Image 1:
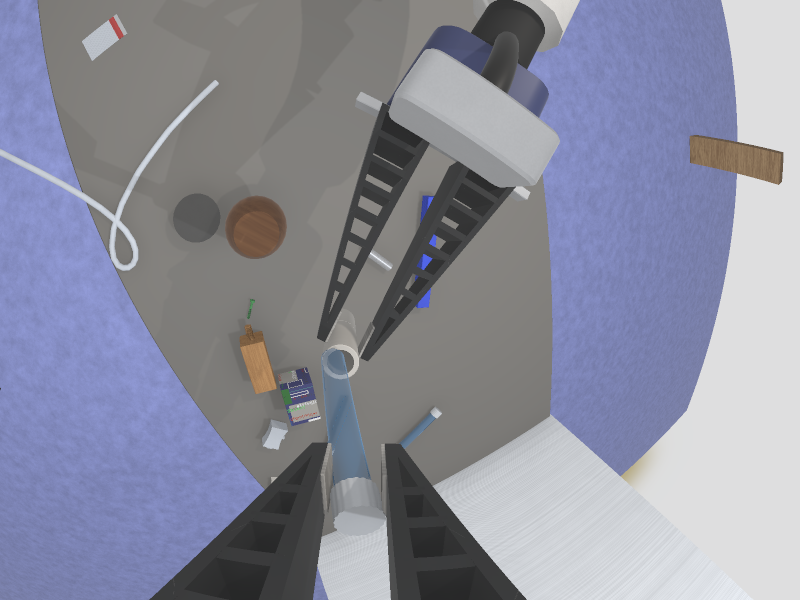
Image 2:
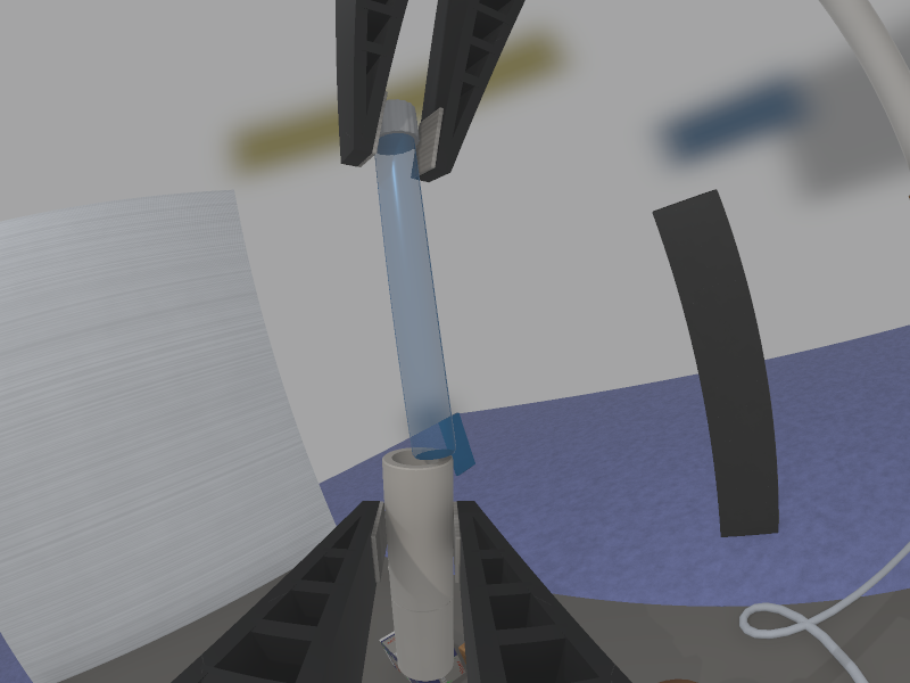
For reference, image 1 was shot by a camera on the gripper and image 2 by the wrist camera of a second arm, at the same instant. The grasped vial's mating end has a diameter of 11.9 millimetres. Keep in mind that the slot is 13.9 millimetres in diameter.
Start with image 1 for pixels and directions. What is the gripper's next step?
Swing the grasped vial's rear end 5° to the left and 6° toward the viewer, pivoting on its tip. Shift the grasped vial 4 mm to the right and 2 mm away from the viewer. Then push it straight in.
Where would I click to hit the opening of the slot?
[340, 362]
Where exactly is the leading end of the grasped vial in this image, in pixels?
[332, 358]
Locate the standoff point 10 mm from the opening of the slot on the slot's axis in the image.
[340, 370]
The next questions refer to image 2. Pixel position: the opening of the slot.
[417, 457]
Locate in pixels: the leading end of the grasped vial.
[434, 454]
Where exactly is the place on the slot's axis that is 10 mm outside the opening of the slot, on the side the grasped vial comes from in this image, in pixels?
[416, 421]
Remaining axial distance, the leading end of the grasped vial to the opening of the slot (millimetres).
1 mm
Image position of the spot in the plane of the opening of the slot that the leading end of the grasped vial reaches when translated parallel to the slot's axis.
[434, 457]
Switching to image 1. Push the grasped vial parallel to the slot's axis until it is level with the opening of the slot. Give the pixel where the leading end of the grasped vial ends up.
[332, 357]
